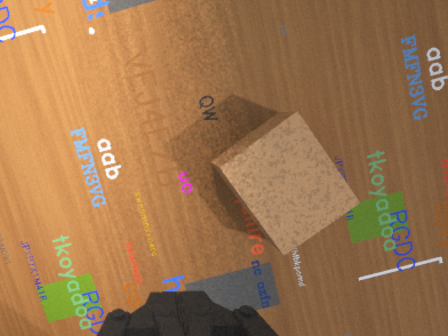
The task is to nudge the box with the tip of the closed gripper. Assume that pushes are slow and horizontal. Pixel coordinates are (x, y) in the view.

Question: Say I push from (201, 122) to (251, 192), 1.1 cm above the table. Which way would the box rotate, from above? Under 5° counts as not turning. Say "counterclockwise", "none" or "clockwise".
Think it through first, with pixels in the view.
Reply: In the view, it goes mostly down.
The center of mass is at (281, 181).
The push's line passes left of the center of mass.
Pushing down, left of the center of mass, turns it counterclockwise.
Answer: counterclockwise
